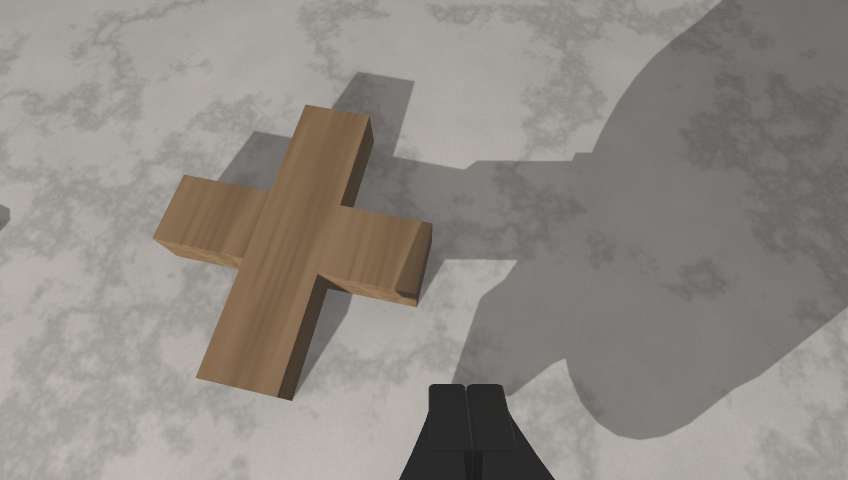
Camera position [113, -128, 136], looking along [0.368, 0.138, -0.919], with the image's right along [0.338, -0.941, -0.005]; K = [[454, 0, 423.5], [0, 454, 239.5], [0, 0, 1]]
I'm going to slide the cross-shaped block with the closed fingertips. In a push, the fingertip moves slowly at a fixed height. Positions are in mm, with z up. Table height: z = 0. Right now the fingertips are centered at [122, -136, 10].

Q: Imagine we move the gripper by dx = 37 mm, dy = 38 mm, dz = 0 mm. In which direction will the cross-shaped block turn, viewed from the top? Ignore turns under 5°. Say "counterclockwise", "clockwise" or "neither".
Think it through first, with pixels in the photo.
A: The push goes from [464, 406] to [383, 240].
In the photo, it goes mostly up.
The center of mass is at [299, 240]. Projected to the push's height, it's at [296, 236].
The push's line passes right of the center of mass.
Pushing up, right of the center of mass, turns it counterclockwise.
Answer: counterclockwise
